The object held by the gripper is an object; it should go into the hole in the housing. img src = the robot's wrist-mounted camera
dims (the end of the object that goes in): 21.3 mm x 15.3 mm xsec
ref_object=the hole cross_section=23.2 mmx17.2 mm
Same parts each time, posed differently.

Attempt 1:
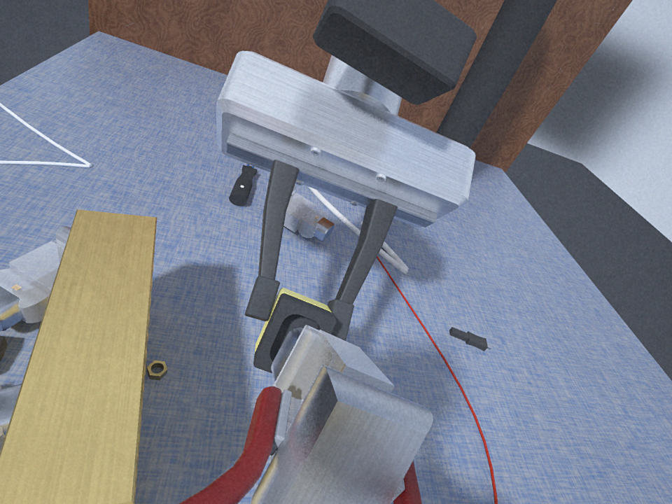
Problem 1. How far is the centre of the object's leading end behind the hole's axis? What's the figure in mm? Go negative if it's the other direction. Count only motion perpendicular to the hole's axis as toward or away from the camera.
+0.5

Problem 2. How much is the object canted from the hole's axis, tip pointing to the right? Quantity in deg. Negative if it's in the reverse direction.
-7

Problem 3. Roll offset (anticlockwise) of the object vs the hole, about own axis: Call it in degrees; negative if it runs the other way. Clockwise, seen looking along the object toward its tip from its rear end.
-4

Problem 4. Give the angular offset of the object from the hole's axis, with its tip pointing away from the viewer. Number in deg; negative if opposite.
-5

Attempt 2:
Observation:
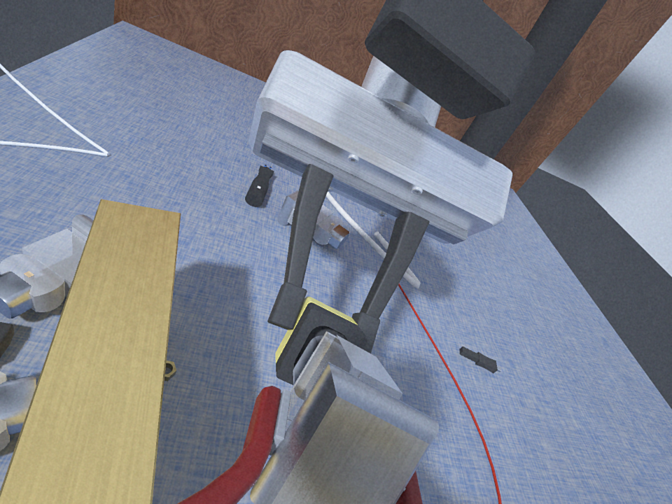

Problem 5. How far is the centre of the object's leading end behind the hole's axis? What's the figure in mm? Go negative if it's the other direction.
+1.2

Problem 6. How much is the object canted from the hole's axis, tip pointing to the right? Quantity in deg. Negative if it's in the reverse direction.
+1

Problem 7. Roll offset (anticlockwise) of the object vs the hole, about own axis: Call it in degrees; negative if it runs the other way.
-3

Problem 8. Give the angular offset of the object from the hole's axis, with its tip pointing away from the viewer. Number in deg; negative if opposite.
0

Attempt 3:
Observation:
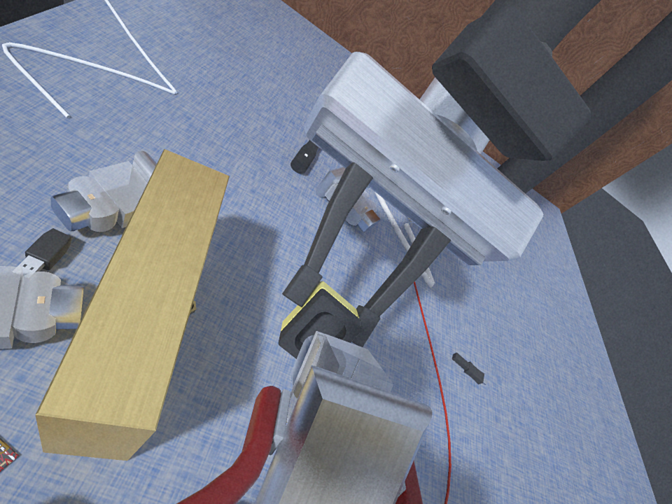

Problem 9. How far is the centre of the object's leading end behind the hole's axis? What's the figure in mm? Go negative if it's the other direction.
-0.8

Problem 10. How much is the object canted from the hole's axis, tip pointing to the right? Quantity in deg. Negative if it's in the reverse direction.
-7

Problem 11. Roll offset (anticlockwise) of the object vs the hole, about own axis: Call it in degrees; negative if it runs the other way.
+19

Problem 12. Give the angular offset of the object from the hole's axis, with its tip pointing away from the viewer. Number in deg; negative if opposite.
+7
